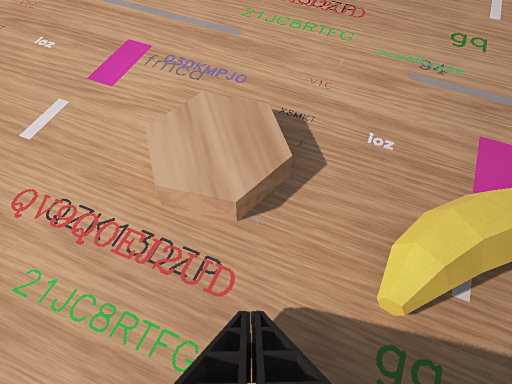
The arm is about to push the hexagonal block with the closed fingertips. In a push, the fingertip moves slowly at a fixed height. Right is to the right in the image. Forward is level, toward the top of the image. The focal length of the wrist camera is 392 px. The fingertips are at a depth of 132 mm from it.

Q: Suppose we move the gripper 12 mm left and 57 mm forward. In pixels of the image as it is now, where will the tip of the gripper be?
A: (223, 192)

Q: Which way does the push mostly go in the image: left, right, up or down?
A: up

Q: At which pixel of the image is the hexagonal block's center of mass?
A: (217, 152)

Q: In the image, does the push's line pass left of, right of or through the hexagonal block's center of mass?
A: Through it

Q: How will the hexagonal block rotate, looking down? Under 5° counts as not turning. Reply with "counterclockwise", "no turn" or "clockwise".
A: no turn
